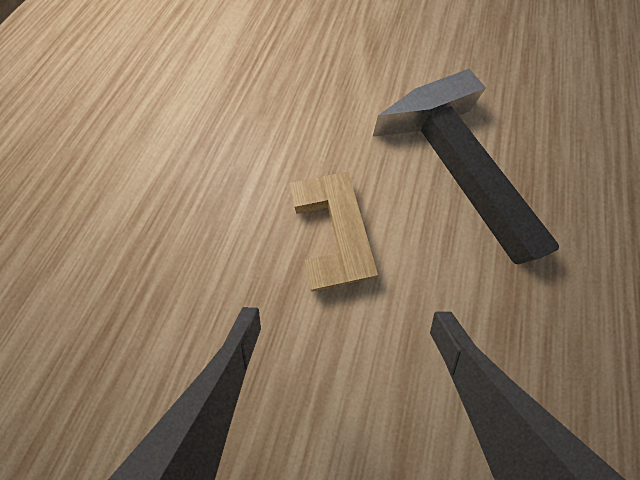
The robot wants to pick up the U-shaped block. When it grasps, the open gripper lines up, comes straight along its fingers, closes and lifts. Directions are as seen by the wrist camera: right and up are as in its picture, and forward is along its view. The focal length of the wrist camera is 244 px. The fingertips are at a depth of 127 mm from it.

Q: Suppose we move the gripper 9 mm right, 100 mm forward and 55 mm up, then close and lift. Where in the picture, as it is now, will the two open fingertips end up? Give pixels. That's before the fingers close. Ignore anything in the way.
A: (295, 225) and (391, 226)

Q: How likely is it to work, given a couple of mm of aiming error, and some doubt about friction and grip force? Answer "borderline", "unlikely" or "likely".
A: likely
